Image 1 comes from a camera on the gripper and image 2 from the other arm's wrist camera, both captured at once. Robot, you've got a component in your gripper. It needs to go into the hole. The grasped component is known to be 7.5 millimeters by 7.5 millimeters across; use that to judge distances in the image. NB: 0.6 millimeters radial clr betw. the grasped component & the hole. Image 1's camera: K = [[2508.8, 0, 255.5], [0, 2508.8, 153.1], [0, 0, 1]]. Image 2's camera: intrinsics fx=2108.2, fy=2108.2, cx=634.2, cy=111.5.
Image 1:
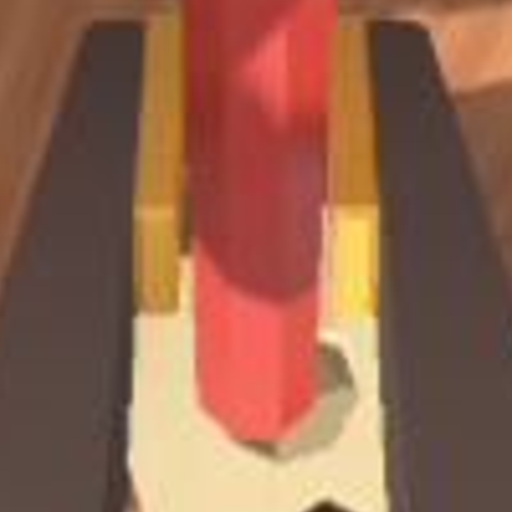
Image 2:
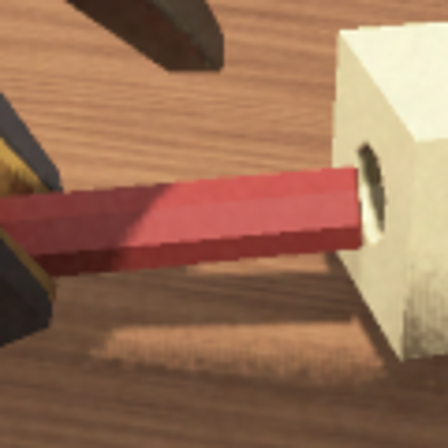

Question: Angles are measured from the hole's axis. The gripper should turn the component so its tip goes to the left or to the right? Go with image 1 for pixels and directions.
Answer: So the tip goes to the right.
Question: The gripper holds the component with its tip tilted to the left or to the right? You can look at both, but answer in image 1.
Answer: The tip is tilted to the left.
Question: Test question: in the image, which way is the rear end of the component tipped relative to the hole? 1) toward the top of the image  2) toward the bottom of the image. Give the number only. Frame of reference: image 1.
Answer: 1
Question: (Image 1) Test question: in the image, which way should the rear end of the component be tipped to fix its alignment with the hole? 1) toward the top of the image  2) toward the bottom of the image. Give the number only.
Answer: 2
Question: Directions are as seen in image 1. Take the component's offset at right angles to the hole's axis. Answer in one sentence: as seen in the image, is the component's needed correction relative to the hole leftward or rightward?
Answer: Its needed correction is rightward.
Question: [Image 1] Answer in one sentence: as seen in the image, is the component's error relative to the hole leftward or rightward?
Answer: Its error is leftward.
